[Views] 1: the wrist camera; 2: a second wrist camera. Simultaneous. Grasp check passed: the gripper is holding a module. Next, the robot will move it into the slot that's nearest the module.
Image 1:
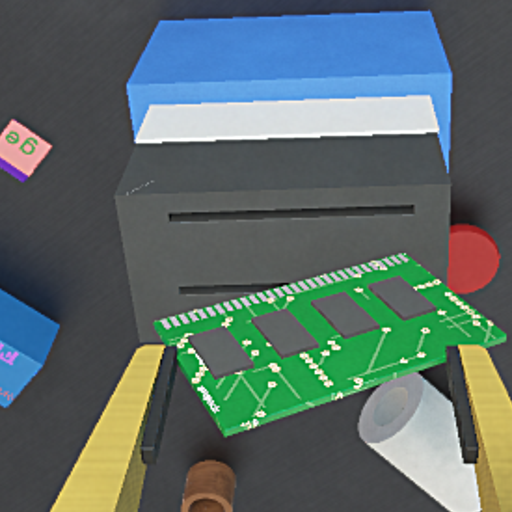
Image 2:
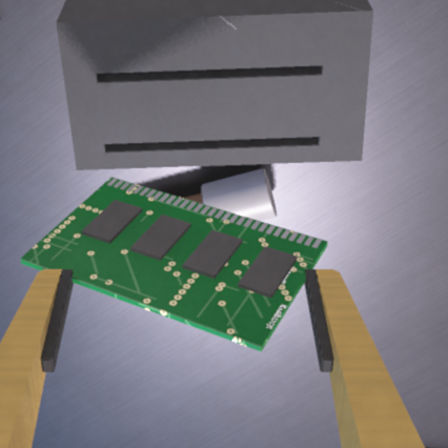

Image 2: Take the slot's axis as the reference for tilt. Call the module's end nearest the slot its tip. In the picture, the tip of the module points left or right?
right
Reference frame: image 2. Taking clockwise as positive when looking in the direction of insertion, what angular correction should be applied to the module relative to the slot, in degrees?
-2.2°
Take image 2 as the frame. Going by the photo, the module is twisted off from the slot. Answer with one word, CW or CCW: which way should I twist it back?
CCW
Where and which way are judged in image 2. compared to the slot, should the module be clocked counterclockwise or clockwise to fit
counterclockwise
